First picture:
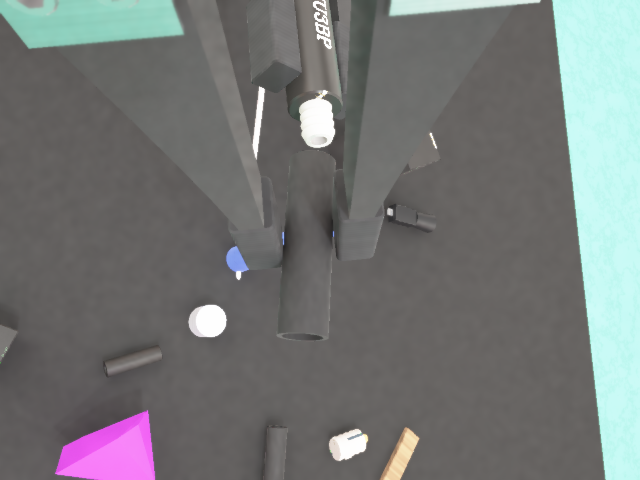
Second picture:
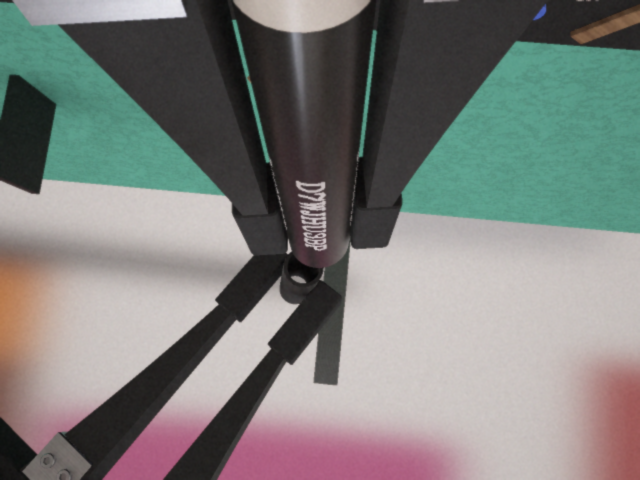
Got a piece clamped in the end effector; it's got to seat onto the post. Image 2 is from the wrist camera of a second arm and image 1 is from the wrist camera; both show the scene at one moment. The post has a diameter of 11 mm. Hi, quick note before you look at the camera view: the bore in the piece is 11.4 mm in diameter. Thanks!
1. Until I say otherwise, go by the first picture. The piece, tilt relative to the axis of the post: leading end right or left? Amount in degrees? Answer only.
8.5° right
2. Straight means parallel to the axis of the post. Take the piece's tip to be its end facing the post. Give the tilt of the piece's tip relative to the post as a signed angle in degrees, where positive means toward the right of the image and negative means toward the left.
+8.5°
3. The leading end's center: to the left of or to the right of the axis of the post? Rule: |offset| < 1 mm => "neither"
Left
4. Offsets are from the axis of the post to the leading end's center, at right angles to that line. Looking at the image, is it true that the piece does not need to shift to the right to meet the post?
No
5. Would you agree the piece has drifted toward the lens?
Yes
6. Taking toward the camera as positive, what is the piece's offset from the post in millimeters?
5.8 mm
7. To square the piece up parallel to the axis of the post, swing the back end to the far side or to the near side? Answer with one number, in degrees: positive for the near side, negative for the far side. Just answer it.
-0.7
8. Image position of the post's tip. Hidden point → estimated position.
(319, 140)
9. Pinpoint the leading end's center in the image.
(312, 161)
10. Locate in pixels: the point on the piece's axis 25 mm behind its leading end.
(308, 237)
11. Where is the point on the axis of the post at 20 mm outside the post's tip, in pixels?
(325, 196)
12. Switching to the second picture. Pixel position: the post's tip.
(319, 251)
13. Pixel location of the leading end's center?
(303, 267)
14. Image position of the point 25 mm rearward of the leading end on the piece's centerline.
(299, 278)
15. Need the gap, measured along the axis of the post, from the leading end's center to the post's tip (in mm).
10.2
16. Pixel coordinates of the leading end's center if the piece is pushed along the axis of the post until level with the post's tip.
(302, 258)
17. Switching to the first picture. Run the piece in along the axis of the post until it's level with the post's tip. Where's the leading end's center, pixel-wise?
(309, 132)
